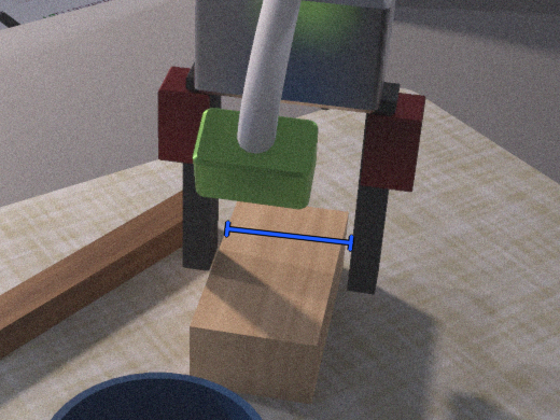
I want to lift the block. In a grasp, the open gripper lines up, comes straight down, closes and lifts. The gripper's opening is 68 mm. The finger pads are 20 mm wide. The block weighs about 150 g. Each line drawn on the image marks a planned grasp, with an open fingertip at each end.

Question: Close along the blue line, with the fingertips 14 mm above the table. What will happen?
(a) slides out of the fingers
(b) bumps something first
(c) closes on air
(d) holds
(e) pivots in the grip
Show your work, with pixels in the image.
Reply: Open fingertips: (227, 228) and (350, 242)
Way in: clear.
The fingers overlap it by 23 mm from their tips.
Width at the pads: 58 mm
Once gripped, the pads press on it head-on.
Weight: about 150 g
Center of mass: (272, 294), 55 mm horizontally from the middle of where it's gripped
The pads can hold that.
Answer: d
